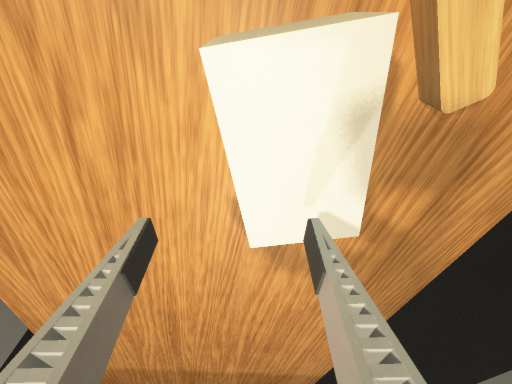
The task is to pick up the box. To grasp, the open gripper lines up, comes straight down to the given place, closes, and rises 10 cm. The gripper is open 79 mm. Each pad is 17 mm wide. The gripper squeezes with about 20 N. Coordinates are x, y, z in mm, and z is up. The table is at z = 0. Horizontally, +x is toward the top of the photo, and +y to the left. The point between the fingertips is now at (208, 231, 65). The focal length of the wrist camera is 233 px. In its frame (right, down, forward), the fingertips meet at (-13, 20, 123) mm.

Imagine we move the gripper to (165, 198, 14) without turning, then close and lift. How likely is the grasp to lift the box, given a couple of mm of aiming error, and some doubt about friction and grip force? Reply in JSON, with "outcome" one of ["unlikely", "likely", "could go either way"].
{"outcome": "unlikely"}

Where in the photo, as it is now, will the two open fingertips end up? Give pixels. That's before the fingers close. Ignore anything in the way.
(229, 218) and (326, 219)

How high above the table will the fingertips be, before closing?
14 mm

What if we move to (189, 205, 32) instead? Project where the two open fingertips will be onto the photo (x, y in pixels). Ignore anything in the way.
(214, 212) and (329, 212)

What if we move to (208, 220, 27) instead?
(189, 186) and (310, 187)
